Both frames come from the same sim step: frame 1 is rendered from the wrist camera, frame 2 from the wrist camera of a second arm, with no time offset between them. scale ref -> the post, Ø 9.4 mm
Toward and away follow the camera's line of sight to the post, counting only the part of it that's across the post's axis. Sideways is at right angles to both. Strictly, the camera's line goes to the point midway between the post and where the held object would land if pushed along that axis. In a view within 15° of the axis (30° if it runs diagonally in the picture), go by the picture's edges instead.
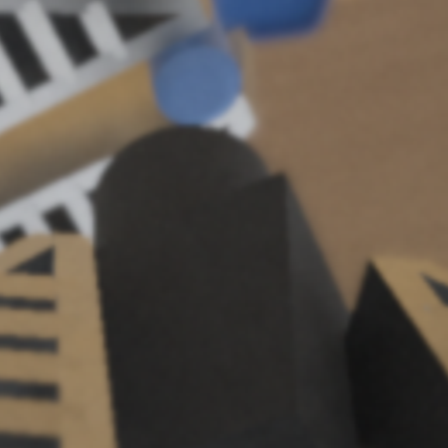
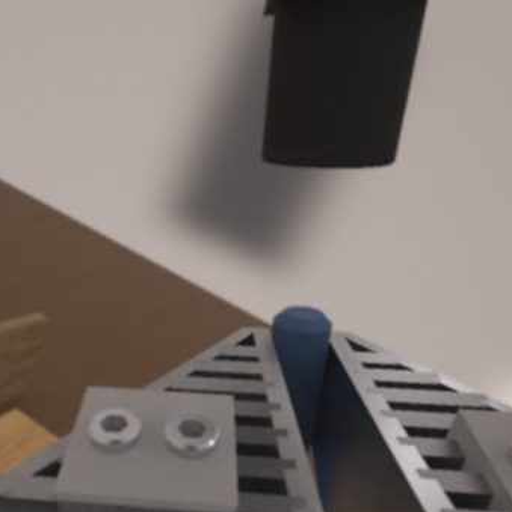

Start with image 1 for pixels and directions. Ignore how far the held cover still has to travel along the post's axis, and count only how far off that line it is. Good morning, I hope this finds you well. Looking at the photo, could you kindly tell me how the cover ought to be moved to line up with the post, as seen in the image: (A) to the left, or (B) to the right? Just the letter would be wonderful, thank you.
B
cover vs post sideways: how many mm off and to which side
4 mm, left
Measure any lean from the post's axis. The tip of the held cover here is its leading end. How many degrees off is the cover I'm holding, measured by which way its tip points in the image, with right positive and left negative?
2°
